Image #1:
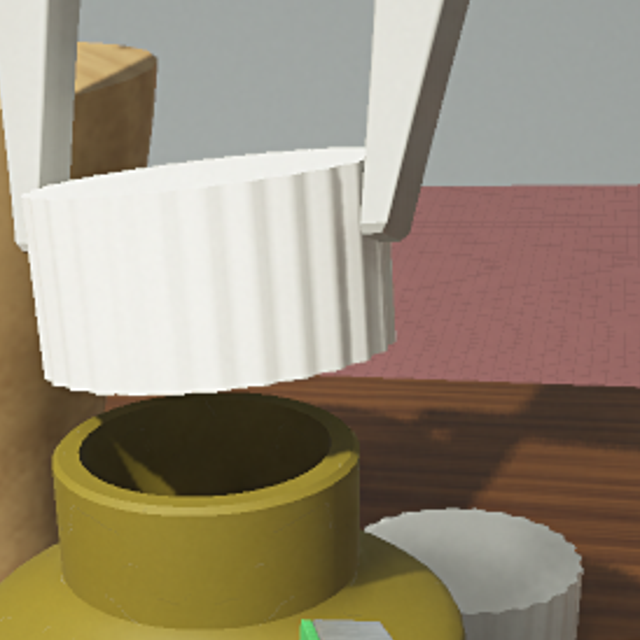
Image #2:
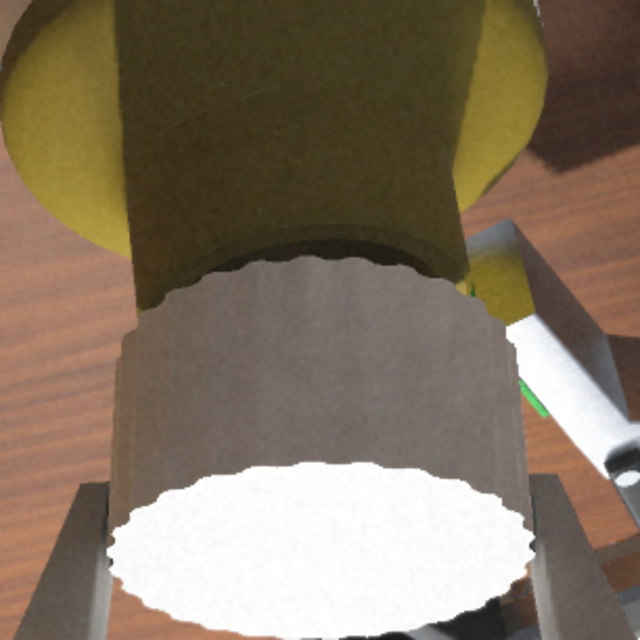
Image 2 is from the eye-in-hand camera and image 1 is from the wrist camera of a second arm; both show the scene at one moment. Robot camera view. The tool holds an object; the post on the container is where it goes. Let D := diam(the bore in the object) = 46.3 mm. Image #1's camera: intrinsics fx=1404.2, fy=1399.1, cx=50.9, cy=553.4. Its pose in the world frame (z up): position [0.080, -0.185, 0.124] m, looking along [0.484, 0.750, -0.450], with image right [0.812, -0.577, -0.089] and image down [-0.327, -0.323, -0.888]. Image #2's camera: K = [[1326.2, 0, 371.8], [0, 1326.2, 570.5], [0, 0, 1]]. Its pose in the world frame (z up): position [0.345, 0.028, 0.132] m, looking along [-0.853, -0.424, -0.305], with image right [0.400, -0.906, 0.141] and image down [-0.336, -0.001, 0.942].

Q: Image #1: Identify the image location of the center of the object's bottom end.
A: (216, 352)
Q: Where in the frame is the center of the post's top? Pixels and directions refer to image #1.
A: (203, 444)
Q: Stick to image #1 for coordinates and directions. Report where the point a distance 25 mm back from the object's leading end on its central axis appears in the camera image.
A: (201, 176)
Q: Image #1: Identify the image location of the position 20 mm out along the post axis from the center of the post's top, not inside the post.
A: (197, 312)
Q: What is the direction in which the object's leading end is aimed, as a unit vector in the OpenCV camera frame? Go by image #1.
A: [0.13, 0.94, 0.32]
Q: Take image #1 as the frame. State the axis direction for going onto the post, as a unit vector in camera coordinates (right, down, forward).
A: [0.09, 0.89, 0.45]
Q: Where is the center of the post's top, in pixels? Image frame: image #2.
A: (307, 315)
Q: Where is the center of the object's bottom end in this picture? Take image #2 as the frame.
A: (318, 379)
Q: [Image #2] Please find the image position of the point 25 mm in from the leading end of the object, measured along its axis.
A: (322, 559)
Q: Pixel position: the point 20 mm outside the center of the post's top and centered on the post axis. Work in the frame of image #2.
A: (327, 452)
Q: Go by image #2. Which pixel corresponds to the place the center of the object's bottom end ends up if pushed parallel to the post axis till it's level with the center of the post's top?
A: (306, 294)
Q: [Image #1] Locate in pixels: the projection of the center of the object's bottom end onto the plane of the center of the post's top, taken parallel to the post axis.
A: (219, 430)
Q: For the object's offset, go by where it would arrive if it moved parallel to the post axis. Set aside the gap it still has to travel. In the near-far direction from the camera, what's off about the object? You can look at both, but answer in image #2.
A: It's too near the camera.
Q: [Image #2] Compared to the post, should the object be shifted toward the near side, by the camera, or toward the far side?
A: Toward the far side, 5.4 mm.
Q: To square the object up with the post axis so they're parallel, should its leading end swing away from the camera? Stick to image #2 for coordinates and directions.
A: No
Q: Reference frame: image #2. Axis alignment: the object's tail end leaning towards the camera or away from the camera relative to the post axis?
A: Towards
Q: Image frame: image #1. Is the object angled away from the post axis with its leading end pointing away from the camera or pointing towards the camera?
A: Towards
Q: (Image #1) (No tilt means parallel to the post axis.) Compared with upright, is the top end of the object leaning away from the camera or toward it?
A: away
